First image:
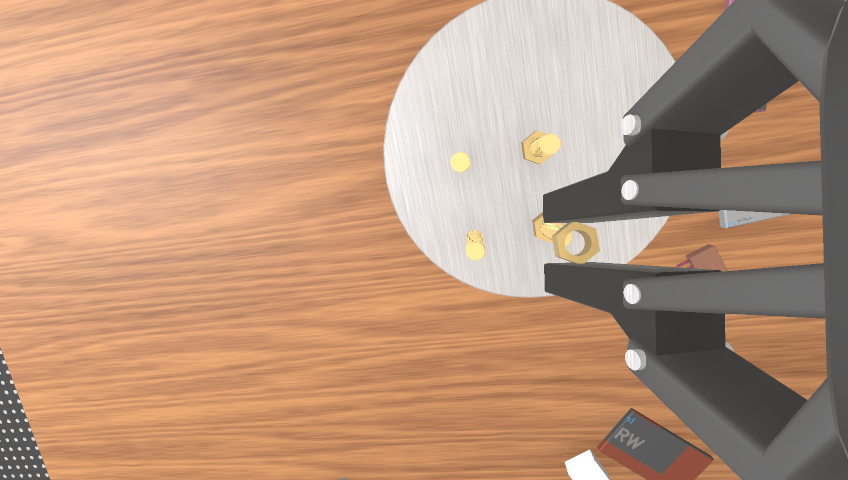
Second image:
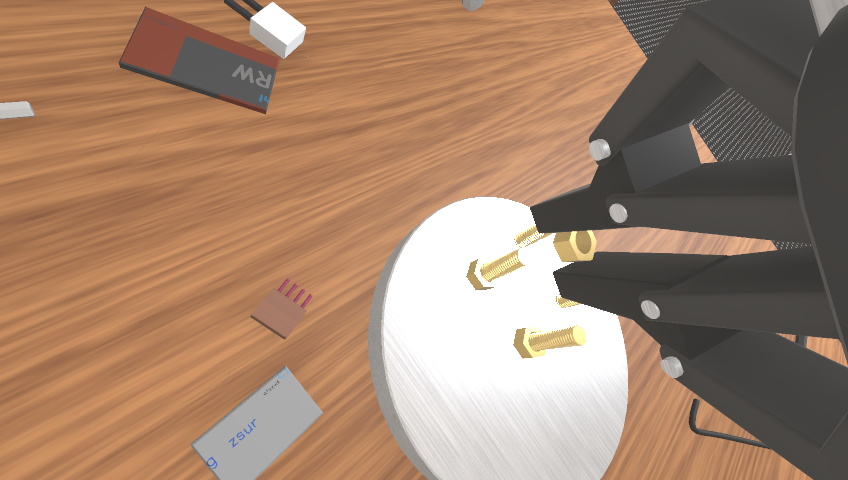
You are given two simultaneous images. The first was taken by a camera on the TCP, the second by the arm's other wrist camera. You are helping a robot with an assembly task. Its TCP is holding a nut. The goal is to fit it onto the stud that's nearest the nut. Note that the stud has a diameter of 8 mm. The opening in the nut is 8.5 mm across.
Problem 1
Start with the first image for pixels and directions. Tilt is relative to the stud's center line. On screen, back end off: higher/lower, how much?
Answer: Higher, 12°
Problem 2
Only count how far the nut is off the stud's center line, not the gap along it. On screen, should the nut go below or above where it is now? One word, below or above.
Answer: below
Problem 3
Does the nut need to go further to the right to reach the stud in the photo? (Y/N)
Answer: Y
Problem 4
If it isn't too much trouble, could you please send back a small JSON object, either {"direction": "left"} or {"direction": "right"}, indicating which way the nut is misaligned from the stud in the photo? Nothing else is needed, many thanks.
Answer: {"direction": "left"}
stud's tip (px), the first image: [562, 237]
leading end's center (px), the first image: [572, 242]
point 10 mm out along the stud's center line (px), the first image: [569, 242]
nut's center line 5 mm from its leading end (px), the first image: [576, 242]
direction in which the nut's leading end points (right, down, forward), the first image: [0.11, 0.01, 0.99]
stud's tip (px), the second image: [525, 256]
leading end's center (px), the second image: [566, 243]
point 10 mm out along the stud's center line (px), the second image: [544, 248]
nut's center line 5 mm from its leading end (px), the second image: [578, 241]
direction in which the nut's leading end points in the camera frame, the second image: [-0.53, 0.14, 0.84]
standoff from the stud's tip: 18.3 mm
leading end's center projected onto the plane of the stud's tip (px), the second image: [529, 259]
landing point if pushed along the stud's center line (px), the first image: [559, 233]
